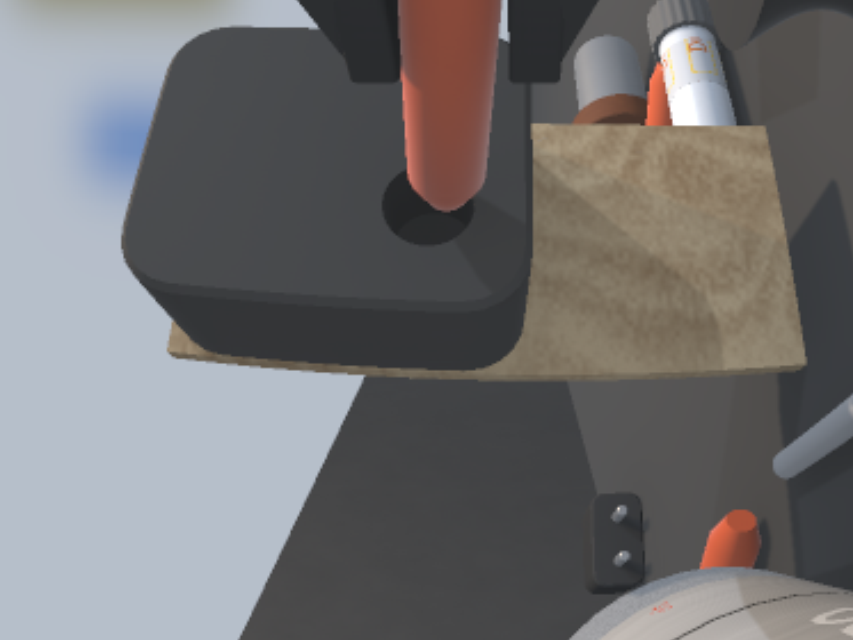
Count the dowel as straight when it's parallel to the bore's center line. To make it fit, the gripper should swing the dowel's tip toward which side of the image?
Right
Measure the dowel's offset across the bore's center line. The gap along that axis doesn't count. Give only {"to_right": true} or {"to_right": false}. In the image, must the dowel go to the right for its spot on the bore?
{"to_right": false}
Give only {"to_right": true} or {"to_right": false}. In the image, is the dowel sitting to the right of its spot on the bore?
{"to_right": true}
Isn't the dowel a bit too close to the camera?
No
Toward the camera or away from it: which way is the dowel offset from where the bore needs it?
Away
